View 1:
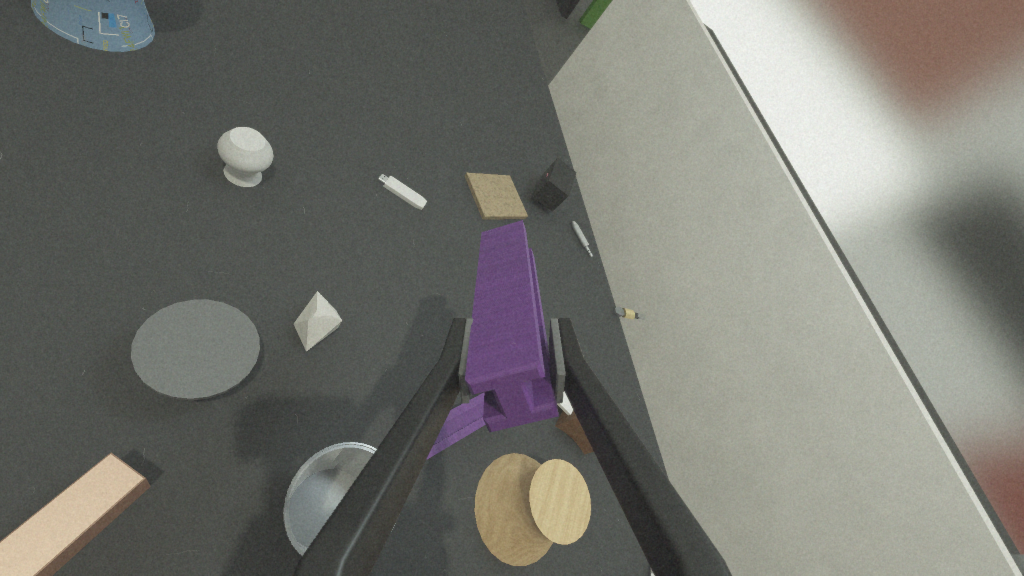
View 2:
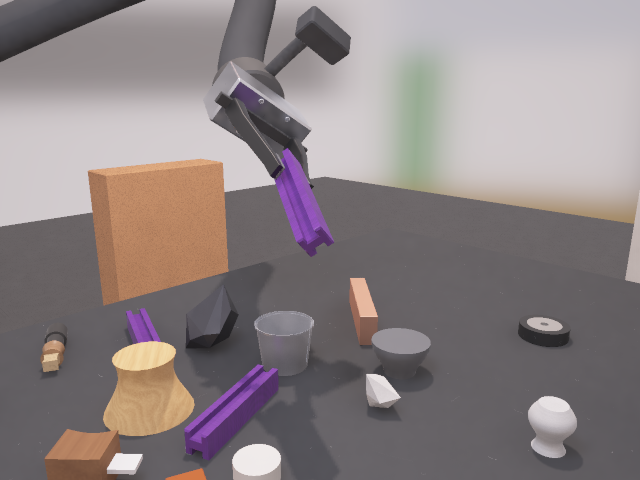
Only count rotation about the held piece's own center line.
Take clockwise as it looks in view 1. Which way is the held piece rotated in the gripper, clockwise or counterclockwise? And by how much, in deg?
Counterclockwise, 17.0°
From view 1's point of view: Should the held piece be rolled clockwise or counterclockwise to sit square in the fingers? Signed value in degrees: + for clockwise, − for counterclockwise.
17.0
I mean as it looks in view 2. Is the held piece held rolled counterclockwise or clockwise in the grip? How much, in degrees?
Clockwise, 17.0°
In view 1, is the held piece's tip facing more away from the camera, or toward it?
Away
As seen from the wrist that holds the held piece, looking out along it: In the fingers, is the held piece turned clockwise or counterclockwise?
Counterclockwise
